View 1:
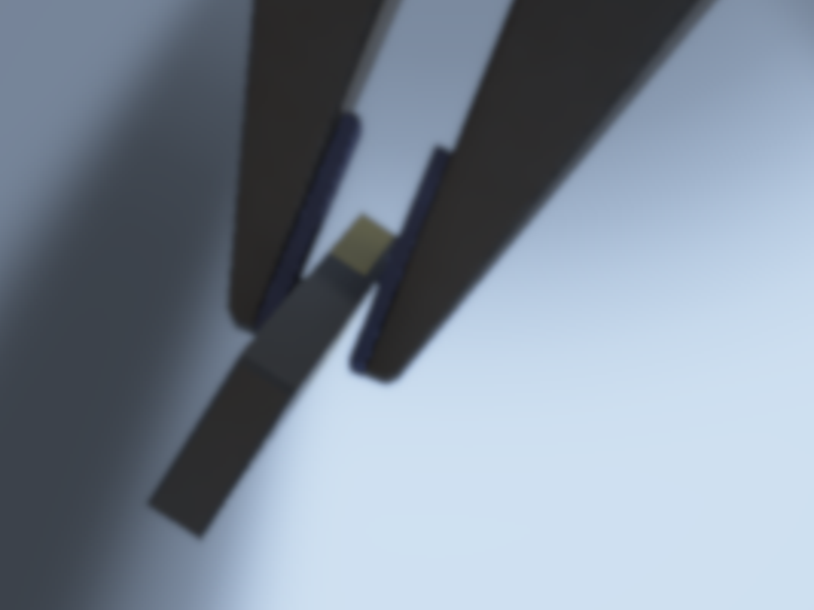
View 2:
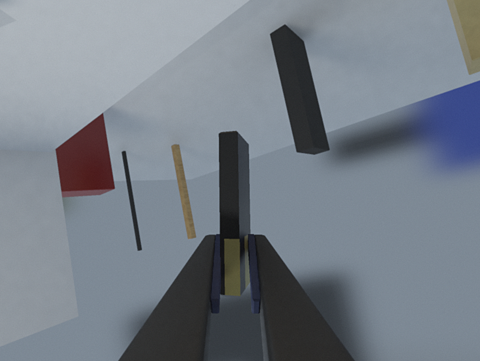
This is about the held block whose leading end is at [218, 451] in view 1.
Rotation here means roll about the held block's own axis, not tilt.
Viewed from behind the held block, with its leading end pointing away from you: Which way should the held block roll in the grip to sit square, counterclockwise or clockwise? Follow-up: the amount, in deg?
Clockwise, 14 degrees
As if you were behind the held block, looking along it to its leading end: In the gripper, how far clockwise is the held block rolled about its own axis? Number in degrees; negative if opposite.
-14
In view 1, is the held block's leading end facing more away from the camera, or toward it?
Toward
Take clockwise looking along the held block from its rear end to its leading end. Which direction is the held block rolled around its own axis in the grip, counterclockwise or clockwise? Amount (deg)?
Counterclockwise, 14 degrees
